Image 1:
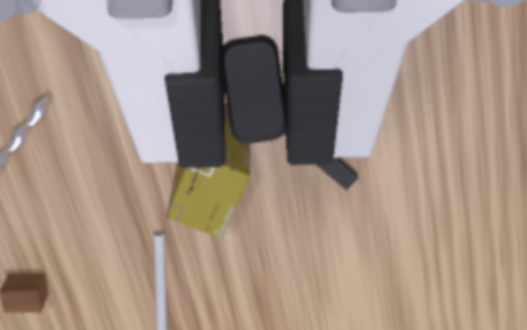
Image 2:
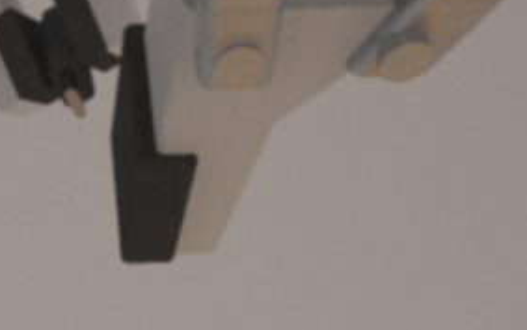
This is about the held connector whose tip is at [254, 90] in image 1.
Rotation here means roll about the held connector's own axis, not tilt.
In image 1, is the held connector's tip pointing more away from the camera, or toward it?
away

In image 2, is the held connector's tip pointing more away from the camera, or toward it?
toward

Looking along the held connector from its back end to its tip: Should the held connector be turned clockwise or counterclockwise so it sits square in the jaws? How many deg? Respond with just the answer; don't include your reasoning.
clockwise, 6 deg
